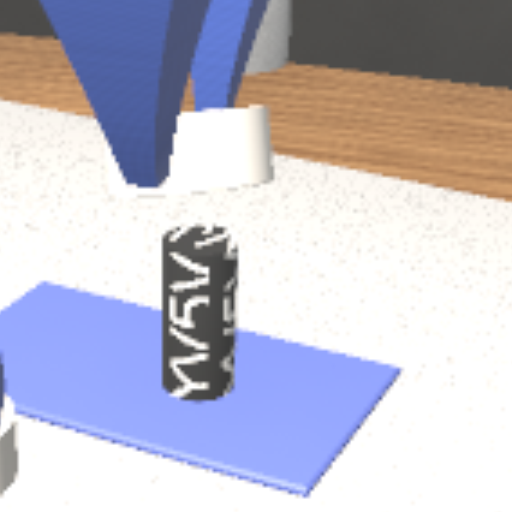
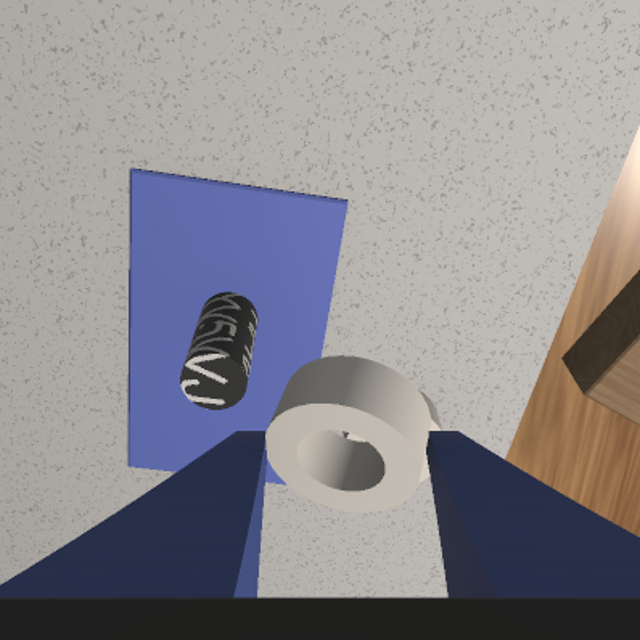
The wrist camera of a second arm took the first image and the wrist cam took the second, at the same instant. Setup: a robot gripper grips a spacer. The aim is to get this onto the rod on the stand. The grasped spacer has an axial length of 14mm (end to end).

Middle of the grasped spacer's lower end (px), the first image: [191, 187]
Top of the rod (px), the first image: [200, 239]
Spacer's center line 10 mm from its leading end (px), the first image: [186, 133]
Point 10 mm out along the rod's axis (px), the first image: [201, 196]
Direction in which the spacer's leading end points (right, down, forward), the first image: [0.08, 0.99, 0.11]
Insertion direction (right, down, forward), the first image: [-0.04, 0.91, 0.41]
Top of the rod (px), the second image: [213, 382]
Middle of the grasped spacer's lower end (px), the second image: [356, 412]
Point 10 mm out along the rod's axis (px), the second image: [208, 405]
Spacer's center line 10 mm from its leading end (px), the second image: [344, 448]
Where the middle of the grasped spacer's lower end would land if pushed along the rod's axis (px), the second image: [351, 351]
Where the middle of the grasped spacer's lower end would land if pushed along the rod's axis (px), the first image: [189, 313]
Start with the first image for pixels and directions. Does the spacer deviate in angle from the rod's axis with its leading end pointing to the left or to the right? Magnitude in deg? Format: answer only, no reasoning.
Right, 6 deg
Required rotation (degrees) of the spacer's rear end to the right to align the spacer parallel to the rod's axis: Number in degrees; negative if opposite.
6
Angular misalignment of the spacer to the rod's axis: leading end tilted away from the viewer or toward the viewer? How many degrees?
Toward, 18 deg
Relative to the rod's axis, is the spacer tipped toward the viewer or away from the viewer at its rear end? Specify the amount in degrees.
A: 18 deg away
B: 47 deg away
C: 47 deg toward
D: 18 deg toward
A
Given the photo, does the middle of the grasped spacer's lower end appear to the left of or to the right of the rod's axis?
Left
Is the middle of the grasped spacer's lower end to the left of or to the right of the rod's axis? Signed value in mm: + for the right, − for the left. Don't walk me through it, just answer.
-2.0
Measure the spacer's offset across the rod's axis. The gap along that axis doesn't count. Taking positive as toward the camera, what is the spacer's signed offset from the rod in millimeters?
+34.2 mm
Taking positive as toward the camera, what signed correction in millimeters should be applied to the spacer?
-34.2 mm
